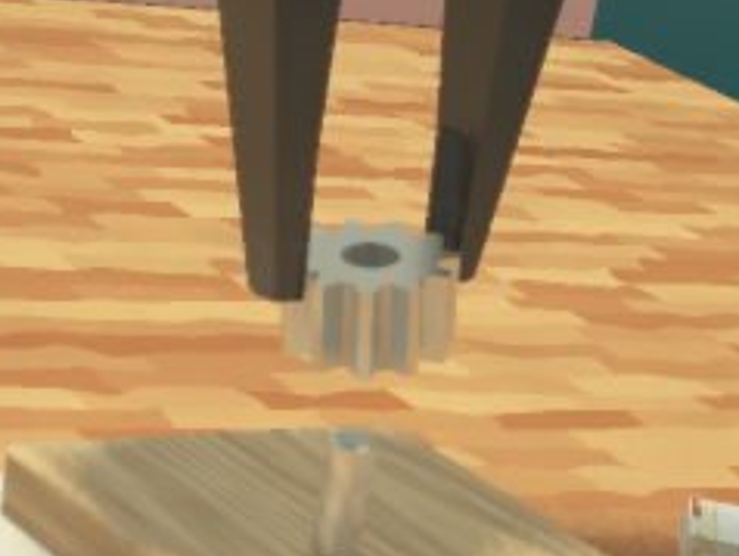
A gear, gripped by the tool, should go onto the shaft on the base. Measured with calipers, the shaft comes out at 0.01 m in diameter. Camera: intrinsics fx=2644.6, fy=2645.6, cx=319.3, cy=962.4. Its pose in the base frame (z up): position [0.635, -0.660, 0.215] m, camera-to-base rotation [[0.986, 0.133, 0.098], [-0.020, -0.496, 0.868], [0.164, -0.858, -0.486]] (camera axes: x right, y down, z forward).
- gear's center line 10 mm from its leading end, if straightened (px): [376, 291]
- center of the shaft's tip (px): [353, 438]
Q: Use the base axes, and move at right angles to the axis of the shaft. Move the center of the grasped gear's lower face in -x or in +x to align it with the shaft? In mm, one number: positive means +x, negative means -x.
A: +0.7
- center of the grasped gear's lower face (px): [367, 340]
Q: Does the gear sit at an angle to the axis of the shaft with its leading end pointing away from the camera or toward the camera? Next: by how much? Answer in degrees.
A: 10° away
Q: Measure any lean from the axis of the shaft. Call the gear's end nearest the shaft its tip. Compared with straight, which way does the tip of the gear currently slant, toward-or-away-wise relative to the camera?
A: Away from the camera
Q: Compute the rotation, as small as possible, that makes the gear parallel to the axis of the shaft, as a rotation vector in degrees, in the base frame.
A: [-9, 8, 0]
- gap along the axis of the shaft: 20.0 mm
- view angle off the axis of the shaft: 72°
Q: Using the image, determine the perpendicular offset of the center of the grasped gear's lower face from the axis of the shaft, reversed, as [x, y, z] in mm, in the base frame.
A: [0.7, -0.9, 0.0]
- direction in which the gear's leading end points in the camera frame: [-0.02, 0.78, 0.63]
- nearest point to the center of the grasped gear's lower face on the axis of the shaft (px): [370, 342]
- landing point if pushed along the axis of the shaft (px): [350, 436]
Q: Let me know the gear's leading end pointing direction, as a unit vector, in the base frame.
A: [0.14, 0.16, -0.98]
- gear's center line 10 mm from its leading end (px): [369, 293]
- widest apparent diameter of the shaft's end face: 40 px
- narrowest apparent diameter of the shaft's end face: 13 px
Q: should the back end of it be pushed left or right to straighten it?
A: right
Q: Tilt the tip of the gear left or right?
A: Left
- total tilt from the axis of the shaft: 12°
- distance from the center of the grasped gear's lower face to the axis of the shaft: 1.1 mm
